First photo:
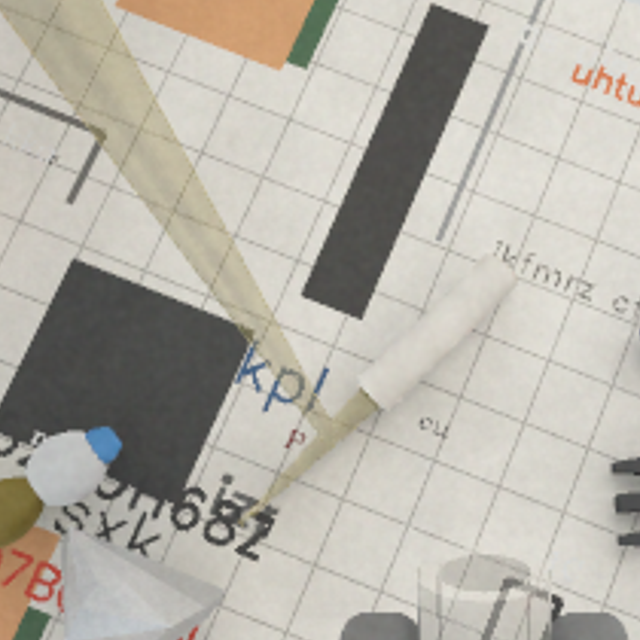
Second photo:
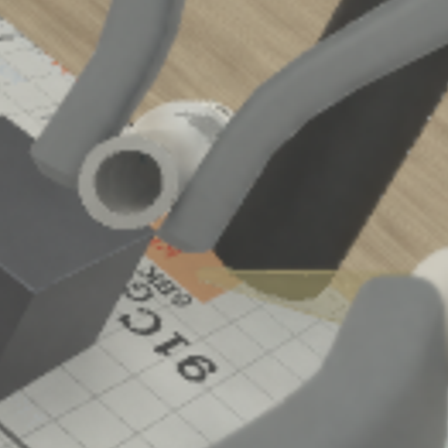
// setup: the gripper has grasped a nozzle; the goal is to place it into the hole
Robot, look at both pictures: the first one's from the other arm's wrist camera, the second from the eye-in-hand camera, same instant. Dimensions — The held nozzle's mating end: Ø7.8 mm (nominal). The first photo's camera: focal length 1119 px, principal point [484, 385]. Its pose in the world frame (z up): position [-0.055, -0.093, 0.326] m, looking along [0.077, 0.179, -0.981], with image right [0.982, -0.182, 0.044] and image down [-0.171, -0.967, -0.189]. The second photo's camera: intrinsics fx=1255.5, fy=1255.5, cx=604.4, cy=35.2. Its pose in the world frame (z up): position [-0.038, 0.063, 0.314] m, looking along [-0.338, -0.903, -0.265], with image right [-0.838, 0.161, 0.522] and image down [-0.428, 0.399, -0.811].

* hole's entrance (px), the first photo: [484, 572]
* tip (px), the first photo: [329, 435]
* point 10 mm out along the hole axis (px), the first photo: [484, 470]
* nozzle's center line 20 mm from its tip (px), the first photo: [217, 261]
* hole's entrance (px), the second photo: [128, 182]
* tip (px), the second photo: [202, 275]
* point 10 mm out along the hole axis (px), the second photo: [118, 187]
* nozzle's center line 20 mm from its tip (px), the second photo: [283, 287]
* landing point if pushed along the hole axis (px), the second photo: [208, 262]
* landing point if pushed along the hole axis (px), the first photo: [333, 555]
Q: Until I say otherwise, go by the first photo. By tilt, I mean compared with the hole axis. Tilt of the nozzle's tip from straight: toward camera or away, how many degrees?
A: Away, 16°
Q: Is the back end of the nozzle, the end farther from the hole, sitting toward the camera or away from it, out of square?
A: Toward the camera
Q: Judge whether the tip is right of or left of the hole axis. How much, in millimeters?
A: 14.3 mm left
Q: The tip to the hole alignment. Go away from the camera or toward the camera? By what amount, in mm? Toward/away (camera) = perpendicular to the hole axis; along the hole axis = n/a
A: 5.1 mm toward
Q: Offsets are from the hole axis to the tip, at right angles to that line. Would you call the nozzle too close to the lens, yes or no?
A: No
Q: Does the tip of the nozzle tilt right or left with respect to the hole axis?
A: right
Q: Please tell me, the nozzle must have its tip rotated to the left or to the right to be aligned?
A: To the left.
